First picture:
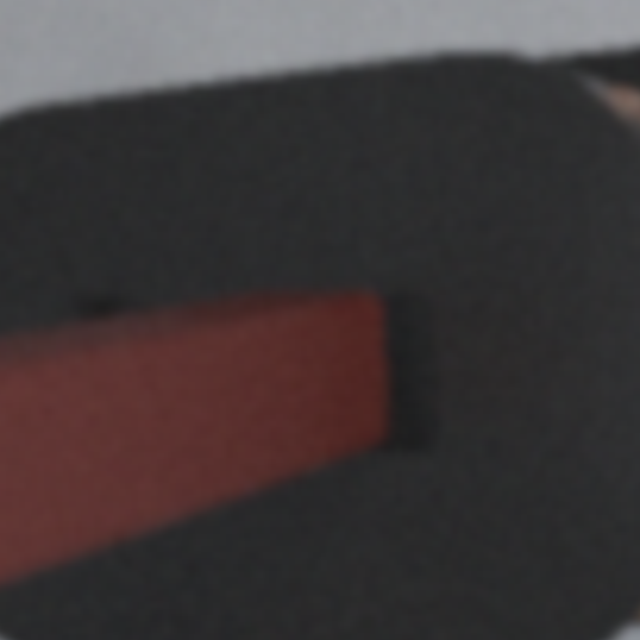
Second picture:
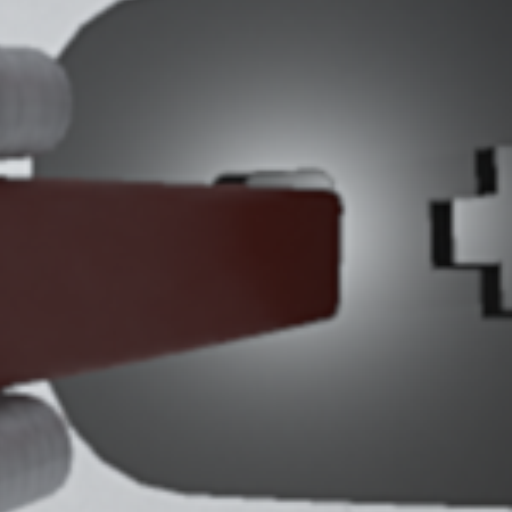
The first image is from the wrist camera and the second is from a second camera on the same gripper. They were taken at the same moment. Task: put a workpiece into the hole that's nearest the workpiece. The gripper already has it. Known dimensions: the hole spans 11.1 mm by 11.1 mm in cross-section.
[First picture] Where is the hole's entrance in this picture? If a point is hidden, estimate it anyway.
(359, 376)
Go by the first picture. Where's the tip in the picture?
(316, 367)
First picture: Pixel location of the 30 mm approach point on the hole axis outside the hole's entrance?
(167, 413)
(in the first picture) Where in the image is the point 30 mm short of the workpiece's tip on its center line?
(81, 430)
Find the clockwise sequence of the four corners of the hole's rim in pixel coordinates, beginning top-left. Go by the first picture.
(284, 303), (427, 294), (436, 450), (294, 454)
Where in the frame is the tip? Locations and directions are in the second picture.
(280, 252)
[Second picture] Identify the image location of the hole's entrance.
(272, 239)
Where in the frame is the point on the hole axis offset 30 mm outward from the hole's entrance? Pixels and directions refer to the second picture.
(100, 269)
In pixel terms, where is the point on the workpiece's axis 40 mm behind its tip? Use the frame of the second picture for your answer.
(59, 269)
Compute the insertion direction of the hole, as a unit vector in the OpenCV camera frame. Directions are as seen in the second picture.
[0.45, 0.03, 0.89]
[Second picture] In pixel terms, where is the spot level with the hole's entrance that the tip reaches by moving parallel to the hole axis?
(294, 249)
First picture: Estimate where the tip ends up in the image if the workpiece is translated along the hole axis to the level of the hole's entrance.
(333, 364)
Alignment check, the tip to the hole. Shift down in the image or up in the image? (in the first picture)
down
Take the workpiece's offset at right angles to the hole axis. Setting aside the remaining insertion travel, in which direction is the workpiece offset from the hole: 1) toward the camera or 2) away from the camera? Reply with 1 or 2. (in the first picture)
2
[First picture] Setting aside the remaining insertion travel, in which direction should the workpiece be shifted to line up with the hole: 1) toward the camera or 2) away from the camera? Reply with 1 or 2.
1
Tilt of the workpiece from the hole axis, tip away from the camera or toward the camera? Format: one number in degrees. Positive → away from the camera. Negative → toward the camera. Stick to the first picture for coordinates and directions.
-4
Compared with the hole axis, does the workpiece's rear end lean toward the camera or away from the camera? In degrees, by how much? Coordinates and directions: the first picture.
away, 4 degrees
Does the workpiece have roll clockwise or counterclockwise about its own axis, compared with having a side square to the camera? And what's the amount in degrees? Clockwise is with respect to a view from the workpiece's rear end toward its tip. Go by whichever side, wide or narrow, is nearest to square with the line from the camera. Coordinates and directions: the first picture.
clockwise, 15 degrees
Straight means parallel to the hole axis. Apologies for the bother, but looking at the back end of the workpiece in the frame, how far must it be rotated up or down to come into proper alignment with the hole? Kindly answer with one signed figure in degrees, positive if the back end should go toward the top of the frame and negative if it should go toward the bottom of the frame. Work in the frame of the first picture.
+2°
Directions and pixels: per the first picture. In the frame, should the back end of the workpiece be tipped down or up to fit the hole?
up
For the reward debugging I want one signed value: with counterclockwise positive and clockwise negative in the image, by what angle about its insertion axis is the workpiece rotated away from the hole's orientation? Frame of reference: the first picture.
-4°
